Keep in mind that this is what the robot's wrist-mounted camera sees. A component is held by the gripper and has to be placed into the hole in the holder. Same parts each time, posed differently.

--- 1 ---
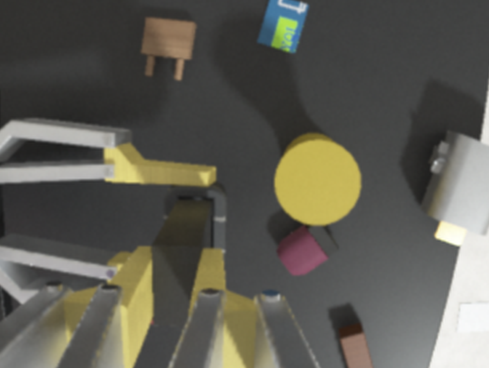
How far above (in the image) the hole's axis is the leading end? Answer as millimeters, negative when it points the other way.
0.0
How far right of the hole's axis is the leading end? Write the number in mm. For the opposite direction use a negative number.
0.0
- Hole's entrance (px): (195, 227)
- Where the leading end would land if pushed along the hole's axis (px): (195, 227)
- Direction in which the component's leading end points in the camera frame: [-0.02, -0.22, 0.98]
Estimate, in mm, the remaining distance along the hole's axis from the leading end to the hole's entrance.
Can't tell exactly from nearly end-on: roughly 0 to 11 mm. A look from the side would help.

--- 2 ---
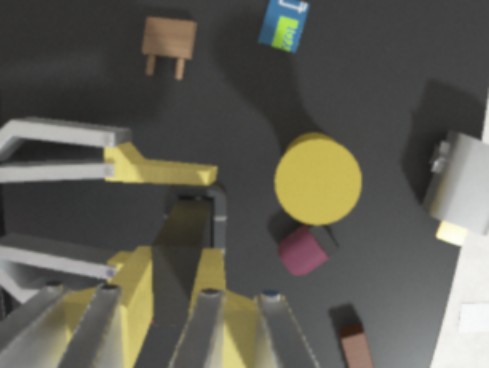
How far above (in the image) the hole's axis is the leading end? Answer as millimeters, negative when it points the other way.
-0.4
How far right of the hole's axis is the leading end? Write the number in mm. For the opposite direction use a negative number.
0.0
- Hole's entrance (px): (195, 226)
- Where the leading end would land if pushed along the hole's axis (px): (195, 227)
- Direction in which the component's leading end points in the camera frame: [-0.02, -0.22, 0.98]
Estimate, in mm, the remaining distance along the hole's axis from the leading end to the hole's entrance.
Can't tell exactly from nearly end-on: roughly 0 to 10 mm. A look from the side would help.
